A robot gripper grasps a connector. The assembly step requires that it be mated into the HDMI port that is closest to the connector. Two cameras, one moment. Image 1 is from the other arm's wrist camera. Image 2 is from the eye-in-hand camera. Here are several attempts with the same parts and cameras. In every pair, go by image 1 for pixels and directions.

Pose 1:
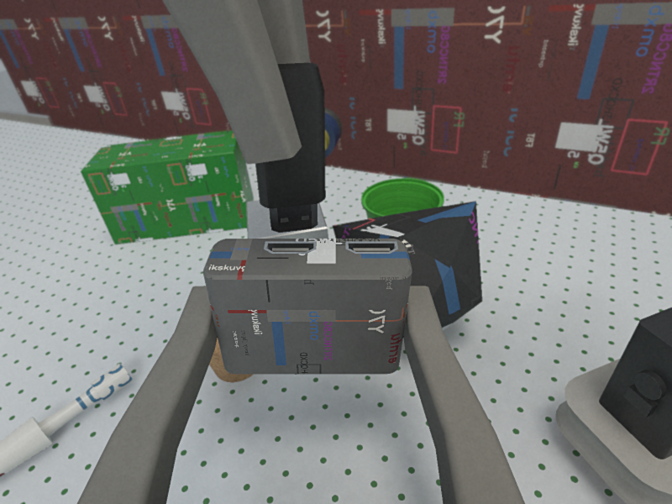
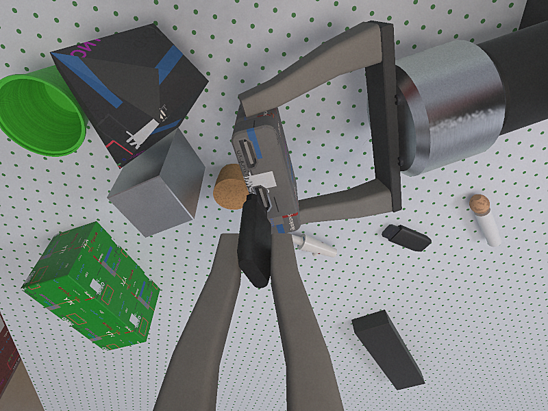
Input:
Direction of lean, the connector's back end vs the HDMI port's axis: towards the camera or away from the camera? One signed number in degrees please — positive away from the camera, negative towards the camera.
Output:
0

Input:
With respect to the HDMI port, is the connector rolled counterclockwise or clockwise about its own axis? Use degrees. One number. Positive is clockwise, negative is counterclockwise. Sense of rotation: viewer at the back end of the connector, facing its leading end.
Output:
-12
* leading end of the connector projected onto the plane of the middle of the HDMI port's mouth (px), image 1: (295, 244)

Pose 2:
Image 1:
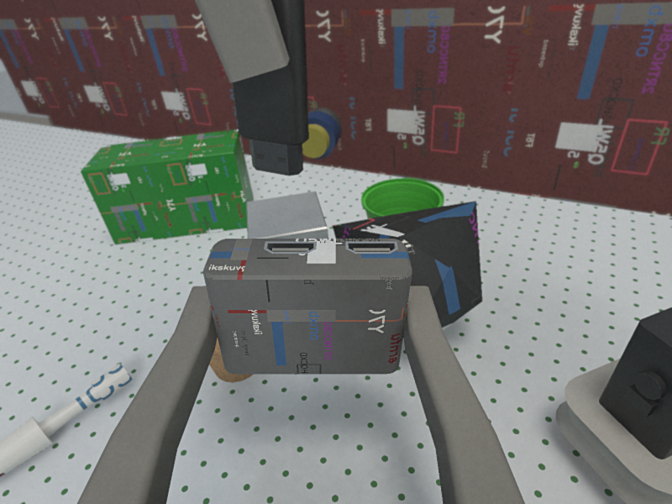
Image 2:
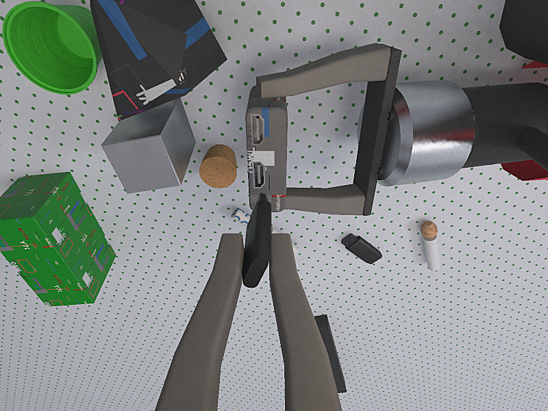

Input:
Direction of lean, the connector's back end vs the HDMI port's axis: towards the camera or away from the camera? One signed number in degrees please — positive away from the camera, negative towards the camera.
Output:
0

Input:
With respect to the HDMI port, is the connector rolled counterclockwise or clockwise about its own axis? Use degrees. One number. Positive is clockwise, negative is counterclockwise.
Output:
22
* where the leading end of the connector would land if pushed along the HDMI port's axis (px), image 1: (282, 249)

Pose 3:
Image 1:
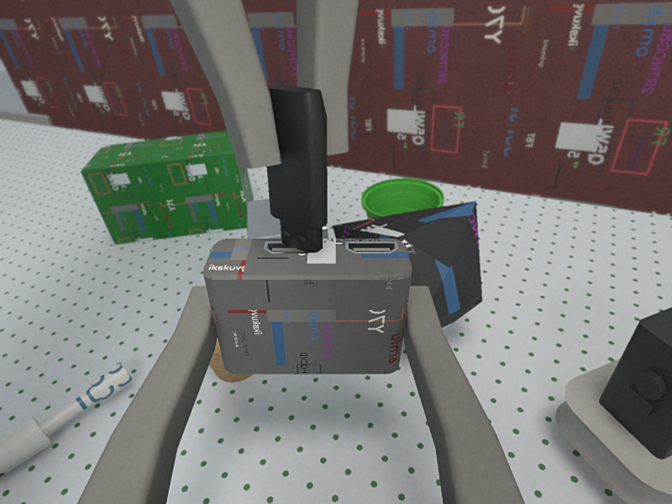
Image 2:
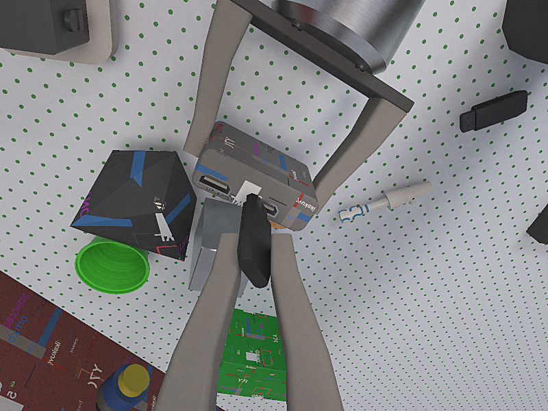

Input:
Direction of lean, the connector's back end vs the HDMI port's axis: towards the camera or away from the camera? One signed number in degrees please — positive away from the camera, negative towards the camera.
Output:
5

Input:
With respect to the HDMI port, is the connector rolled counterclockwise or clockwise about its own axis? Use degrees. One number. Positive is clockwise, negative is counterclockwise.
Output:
34
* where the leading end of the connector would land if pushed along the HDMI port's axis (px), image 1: (299, 247)
